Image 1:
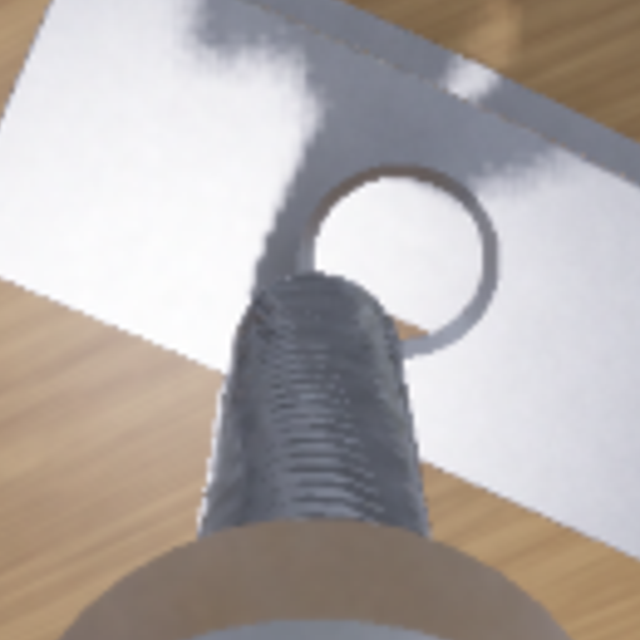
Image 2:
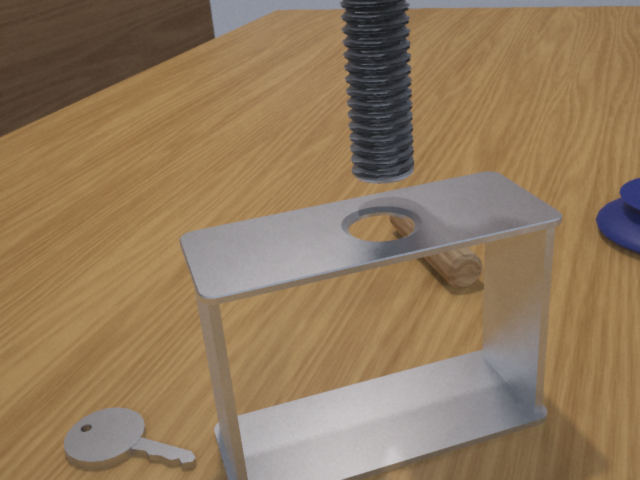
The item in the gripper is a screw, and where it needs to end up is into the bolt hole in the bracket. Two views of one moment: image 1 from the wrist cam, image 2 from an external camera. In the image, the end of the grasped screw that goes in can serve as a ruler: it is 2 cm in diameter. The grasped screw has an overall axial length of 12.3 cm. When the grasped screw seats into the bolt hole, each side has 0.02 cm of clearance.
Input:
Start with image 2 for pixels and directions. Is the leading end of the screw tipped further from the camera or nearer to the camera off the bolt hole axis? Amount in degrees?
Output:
0°

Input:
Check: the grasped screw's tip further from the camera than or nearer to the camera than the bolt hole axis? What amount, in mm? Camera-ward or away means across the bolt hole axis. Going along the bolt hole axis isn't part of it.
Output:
further, 12.9 mm
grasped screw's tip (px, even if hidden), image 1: (315, 350)
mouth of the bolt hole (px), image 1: (399, 262)
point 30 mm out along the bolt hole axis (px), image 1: (410, 323)
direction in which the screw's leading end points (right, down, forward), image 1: [0.00, -0.46, 0.89]
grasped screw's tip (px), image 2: (383, 172)
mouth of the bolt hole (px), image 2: (381, 223)
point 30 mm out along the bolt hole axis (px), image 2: (376, 127)
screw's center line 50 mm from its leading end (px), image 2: (374, 6)
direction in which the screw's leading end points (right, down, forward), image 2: [0.08, 0.89, 0.45]
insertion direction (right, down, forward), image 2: [0.07, 0.89, 0.45]
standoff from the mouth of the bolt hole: 11.2 mm
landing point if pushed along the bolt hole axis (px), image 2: (384, 205)
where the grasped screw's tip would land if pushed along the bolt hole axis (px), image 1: (315, 326)

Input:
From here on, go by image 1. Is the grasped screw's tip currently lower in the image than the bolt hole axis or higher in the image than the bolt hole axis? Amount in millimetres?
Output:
lower, 8.1 mm
